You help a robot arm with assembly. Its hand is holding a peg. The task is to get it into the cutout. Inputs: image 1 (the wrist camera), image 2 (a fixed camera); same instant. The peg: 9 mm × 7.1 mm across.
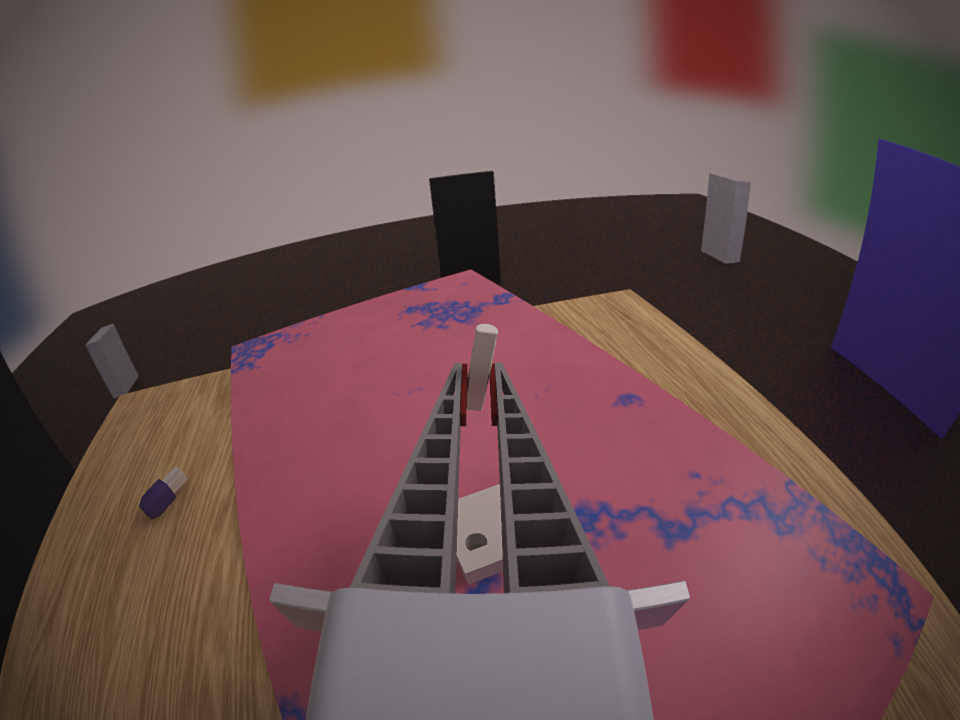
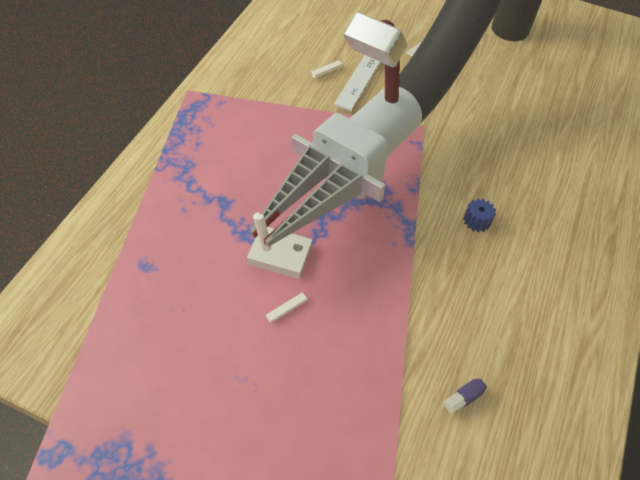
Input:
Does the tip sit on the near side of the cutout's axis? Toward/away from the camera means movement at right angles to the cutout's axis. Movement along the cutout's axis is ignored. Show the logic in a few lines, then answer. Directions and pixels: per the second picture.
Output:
The second picture: tip at x=266, y=248, cutout at x=298, y=247
The first picture: tip at x=472, y=407, cutout at x=475, y=542
Let g be the gap along the axis, d the offset away from the second picture's camera, and s the offset to the right in the second picture
s ≈ -28.9 mm
In the second picture it looks -2.2 mm out along the axis: 0.56 g + 0.83 d + 0.04 s = -2.2
In the first picture it looks 59.5 mm out along the axis: 0.52 g - 0.72 d - 0.46 s = 59.5
Solving: g = 45.0 mm, d = -31.6 mm
Answer: yes
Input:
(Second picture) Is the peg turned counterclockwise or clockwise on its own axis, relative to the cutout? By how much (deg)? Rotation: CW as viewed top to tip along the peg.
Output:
22° clockwise
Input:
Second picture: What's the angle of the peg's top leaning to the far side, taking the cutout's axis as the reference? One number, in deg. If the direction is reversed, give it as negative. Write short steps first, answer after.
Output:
If it were straight, the peg would be seen about 34° from end-on
It's seen about 43° from end-on
Its top leans 43 - 34 = 9° to the far side, so its tip points to the near side
Answer: 9
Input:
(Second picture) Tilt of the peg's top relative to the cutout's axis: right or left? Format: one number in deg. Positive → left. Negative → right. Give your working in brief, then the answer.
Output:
Tip at x=266, y=248
30 mm back along its center line: x=260, y=224
If it were straight, that would be at x=266, y=228
The difference has a component of 5.7 px left
At about 1.19 px/mm, that's 5.7 / 1.19 = 4.8 mm
Its top leans asin(4.8 / 30) = 9° that way, so its tip points right
Answer: 9
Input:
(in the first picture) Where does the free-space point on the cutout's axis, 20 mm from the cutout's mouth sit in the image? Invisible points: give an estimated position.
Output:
x=472, y=518
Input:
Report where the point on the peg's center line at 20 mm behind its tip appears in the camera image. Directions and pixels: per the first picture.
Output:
x=479, y=371
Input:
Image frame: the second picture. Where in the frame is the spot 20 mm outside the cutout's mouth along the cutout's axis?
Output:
x=298, y=235
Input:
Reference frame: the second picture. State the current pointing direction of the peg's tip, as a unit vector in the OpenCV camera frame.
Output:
[0.12, 0.68, 0.73]
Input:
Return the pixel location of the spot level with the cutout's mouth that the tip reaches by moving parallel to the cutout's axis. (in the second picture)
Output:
x=267, y=274
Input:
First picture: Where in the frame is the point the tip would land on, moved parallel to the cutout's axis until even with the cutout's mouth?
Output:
x=479, y=472
